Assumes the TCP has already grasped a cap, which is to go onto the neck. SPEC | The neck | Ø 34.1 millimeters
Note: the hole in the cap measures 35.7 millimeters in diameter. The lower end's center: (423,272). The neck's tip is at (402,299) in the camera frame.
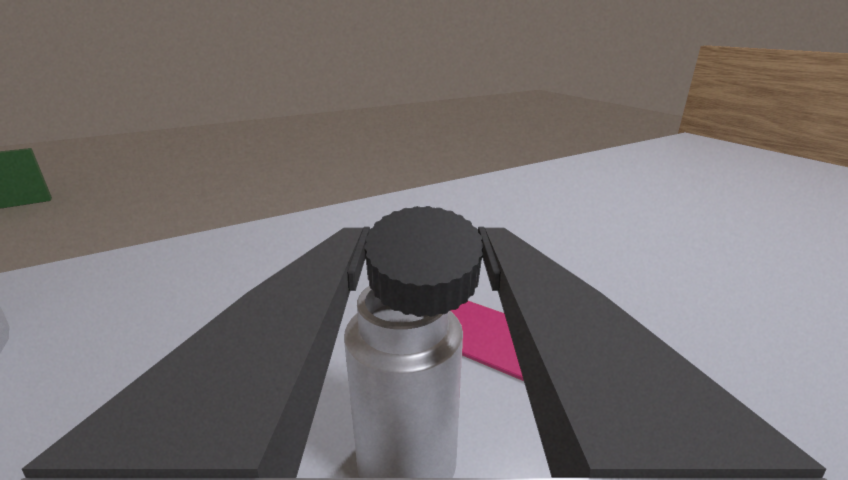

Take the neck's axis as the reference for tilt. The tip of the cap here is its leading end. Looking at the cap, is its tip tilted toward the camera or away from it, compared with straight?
away
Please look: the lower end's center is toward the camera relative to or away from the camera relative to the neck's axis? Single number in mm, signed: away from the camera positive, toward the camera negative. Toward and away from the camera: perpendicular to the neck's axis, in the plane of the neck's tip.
-2.4
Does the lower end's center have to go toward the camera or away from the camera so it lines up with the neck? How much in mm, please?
away, 2.4 mm
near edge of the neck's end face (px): (402,326)
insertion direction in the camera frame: [0.00, 0.89, 0.45]
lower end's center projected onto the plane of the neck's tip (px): (423,302)
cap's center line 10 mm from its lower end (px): (423,252)
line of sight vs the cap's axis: 44°
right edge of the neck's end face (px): (446,298)
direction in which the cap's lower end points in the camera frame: [-0.01, 0.75, 0.66]
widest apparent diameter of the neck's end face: 88 px
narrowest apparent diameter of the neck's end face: 51 px
